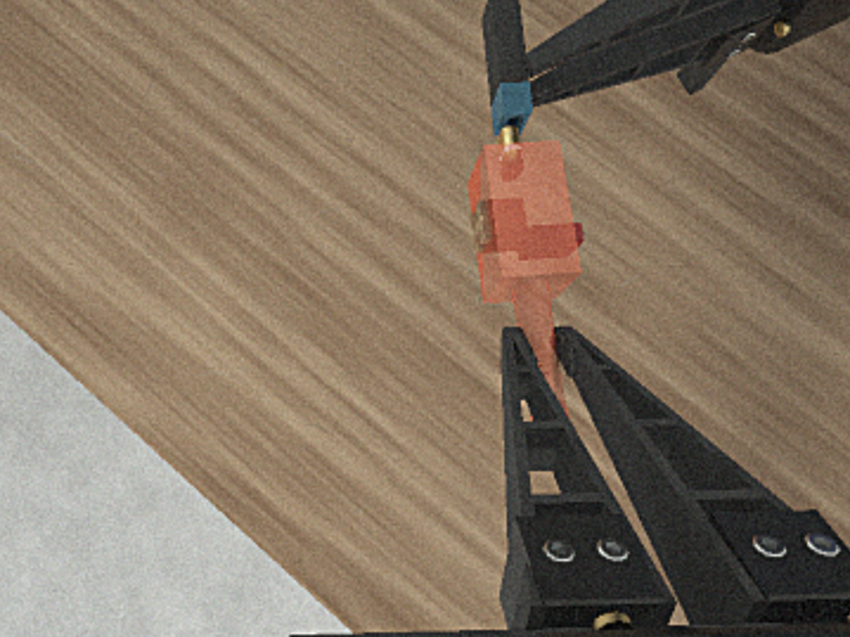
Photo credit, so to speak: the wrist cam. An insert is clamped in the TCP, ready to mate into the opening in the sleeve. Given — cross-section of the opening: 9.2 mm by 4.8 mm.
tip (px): (507,134)
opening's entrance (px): (512,125)
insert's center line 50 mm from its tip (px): (533,314)
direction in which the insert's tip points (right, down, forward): [-0.07, -0.97, 0.24]
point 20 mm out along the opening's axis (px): (520,191)
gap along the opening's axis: 7.0 mm
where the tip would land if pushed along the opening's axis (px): (504,111)
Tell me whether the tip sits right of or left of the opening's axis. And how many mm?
left, 1.8 mm
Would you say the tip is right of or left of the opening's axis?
left
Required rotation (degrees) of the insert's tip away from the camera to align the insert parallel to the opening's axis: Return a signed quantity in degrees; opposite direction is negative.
-1
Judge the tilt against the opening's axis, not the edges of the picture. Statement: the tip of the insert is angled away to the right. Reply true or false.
false
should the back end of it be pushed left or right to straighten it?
left
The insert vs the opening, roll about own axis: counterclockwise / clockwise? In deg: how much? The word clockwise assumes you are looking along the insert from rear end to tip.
Can't tell exactly from this view: somewhere between 8° clockwise and 24° counterclockwise. A closer look or another angle would help.
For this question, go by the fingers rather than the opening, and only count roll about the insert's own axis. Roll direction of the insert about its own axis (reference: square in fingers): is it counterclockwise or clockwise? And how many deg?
Hard to tell from this view: probably between 17° clockwise and 15° counterclockwise. A closer look or another angle would help.
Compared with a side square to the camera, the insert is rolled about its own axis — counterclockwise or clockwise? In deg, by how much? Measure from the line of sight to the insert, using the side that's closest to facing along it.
Hard to tell from this view: probably between 37° clockwise and 5° clockwise. A closer look or another angle would help.
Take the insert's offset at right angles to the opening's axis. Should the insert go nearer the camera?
No
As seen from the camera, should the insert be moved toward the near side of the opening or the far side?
far
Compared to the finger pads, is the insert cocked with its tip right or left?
left
